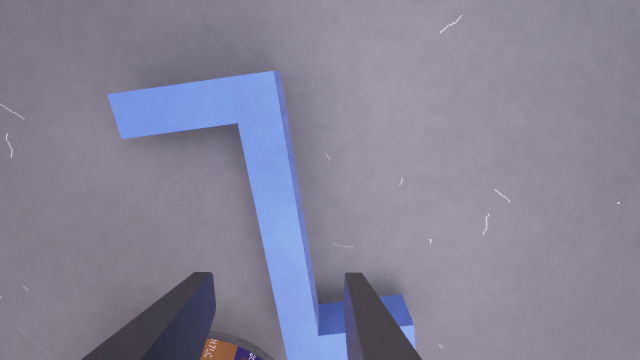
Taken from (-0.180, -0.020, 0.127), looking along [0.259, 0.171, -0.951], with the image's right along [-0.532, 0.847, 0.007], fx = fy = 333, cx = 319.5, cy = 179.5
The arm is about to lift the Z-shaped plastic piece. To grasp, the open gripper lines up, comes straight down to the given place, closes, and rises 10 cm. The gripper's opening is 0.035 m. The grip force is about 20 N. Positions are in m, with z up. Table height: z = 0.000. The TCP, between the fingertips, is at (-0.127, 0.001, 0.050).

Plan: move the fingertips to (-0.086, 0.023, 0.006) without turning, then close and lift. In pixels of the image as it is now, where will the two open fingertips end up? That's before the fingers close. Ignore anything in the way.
(247, 317) and (326, 317)

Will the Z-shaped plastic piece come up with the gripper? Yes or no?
No

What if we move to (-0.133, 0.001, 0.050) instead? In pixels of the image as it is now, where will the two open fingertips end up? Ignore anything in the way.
(224, 274) and (356, 274)

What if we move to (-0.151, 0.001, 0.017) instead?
(274, 179) and (375, 180)
